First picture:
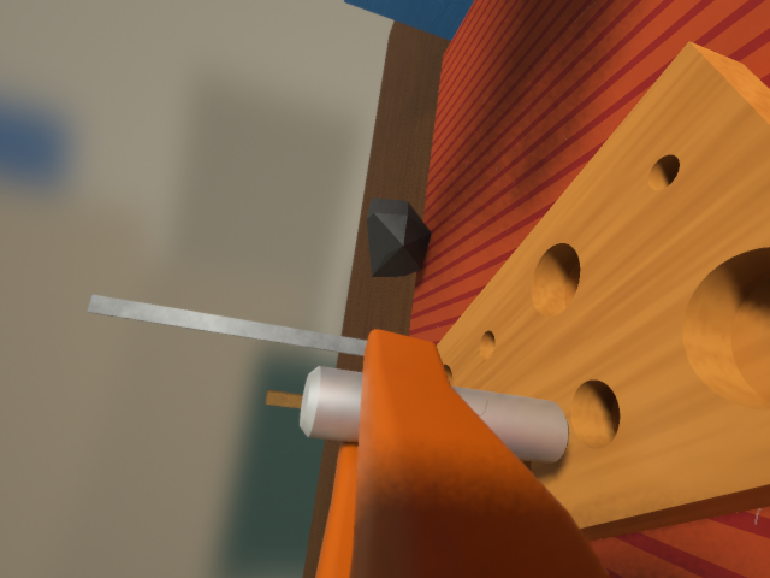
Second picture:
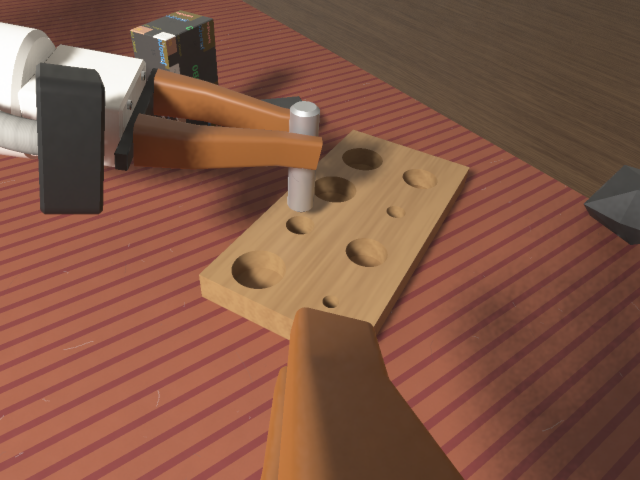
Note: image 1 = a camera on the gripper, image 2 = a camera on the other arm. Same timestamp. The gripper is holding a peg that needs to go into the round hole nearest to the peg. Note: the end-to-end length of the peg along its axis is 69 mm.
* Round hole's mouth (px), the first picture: (593, 413)
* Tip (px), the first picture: (554, 431)
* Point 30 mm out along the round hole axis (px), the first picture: (496, 399)
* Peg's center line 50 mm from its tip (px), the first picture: (380, 409)
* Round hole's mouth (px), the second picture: (300, 225)
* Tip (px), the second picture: (300, 206)
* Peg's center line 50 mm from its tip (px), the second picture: (303, 136)
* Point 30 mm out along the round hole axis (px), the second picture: (302, 186)
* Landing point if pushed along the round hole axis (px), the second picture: (299, 217)
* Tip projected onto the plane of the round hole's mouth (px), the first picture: (582, 435)
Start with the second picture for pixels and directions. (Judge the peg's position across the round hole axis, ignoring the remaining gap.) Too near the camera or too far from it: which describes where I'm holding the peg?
Too far from it.
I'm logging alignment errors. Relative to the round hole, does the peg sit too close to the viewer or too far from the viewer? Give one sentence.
It sits too far from the viewer.
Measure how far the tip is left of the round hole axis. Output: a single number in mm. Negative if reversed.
0.5
